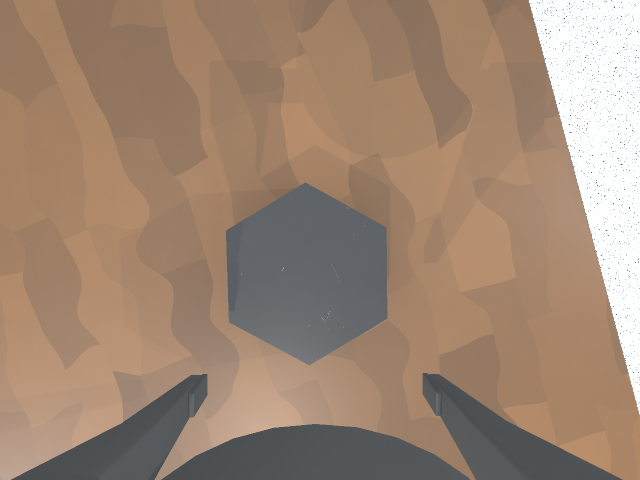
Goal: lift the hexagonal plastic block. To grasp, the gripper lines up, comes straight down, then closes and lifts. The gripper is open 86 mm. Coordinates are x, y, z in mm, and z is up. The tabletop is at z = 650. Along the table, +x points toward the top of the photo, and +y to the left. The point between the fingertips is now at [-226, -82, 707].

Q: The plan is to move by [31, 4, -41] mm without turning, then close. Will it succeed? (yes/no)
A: yes

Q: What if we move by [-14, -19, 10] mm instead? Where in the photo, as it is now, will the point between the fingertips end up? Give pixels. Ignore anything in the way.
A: [366, 431]

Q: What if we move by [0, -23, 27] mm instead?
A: [385, 419]
